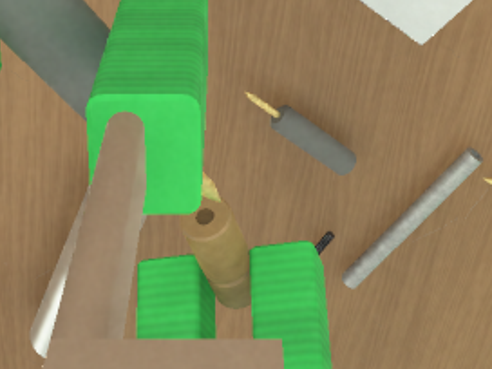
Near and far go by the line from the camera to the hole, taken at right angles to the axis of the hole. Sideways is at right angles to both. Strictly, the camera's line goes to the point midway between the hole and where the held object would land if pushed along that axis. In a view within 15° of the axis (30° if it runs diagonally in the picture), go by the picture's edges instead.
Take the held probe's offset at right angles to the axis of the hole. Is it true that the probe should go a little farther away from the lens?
Yes
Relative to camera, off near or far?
Near
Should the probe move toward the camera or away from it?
away
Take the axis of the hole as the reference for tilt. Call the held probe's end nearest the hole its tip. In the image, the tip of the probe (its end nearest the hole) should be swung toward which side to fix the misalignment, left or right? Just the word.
left
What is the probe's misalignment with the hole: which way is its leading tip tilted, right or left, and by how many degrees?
Right, 14 degrees
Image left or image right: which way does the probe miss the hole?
Image right
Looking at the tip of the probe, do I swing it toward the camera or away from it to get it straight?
Away
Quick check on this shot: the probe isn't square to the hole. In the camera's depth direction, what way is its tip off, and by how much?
Toward the camera, 7°
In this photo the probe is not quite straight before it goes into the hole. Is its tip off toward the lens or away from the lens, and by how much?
Toward the lens, 7°
